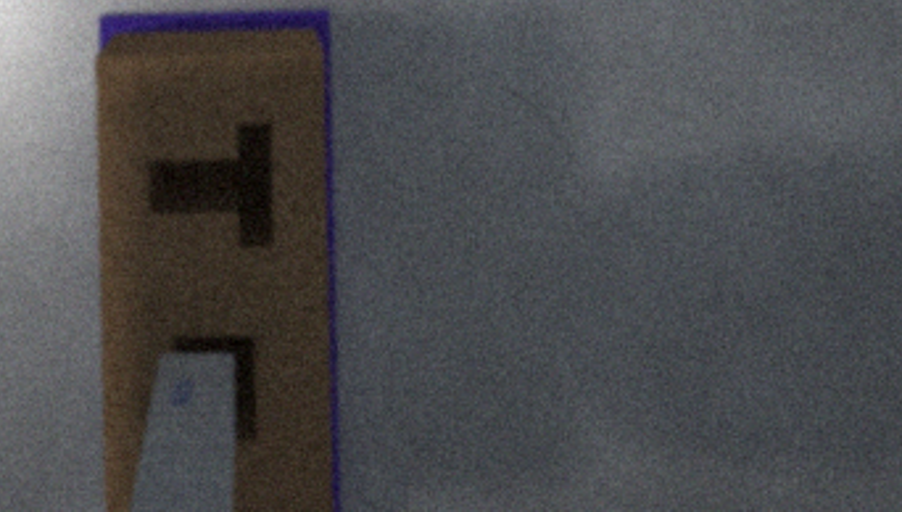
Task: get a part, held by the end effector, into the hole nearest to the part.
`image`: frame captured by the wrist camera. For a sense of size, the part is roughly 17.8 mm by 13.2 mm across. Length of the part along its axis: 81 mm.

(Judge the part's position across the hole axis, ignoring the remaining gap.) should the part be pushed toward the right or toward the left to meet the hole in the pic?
toward the right
